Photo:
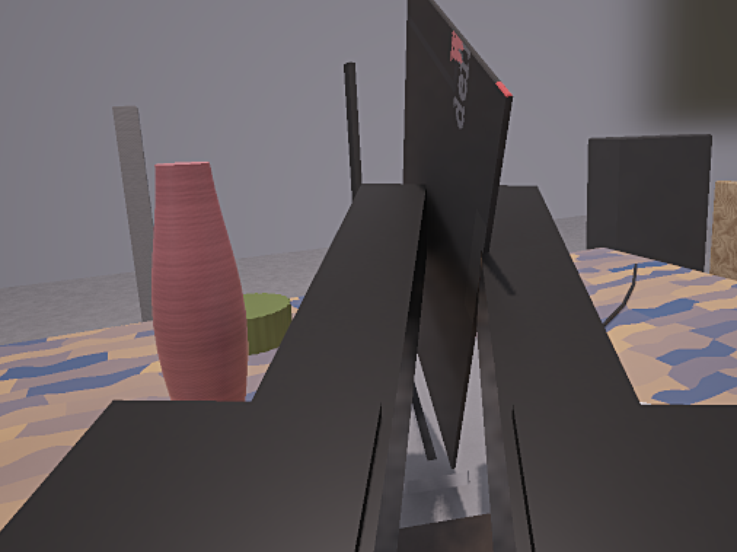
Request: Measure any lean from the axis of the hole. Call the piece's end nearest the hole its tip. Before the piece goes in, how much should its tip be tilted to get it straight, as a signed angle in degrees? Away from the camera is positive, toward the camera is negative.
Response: -28°
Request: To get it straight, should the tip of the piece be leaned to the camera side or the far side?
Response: Lean it 28° to the camera side.
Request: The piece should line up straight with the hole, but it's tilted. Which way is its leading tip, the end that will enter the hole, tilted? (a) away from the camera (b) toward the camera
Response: a
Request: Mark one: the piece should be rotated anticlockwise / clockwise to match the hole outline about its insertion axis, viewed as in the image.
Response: clockwise
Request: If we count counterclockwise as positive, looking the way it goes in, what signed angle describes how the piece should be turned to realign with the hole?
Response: -5°
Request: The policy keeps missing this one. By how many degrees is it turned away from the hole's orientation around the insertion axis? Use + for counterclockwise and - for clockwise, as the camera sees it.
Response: 5°
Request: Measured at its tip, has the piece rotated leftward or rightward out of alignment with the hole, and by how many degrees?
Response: Leftward, 4°
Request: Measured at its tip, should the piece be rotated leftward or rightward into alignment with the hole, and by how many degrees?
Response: Rightward, 4°
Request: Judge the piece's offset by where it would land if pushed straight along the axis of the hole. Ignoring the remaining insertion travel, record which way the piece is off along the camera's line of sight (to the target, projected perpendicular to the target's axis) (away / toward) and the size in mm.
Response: Toward, 8.9 mm
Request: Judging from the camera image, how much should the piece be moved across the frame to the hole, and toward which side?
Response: 2.4 mm toward the left
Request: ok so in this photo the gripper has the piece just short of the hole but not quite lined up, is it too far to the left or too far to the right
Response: too far to the right
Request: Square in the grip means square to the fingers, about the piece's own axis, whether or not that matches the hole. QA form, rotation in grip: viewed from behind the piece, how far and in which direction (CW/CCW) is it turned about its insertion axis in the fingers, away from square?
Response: 16° CCW
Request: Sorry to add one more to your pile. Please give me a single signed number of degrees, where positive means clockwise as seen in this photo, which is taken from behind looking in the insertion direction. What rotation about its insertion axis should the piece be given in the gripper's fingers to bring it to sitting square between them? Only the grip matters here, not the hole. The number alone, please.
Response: 16
